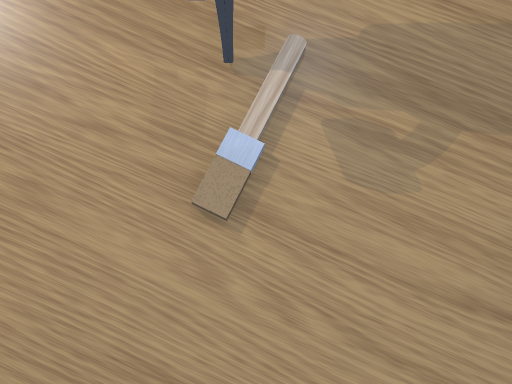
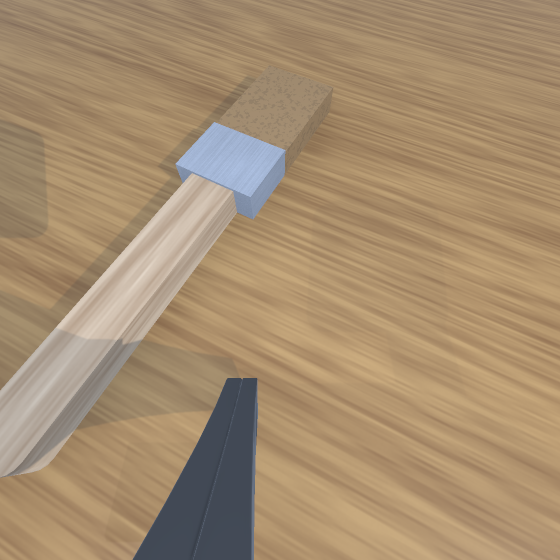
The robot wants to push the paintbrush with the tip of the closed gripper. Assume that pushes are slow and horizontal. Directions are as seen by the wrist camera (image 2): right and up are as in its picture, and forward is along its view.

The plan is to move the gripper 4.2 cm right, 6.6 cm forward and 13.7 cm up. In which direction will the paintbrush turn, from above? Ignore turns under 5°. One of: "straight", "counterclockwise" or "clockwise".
straight
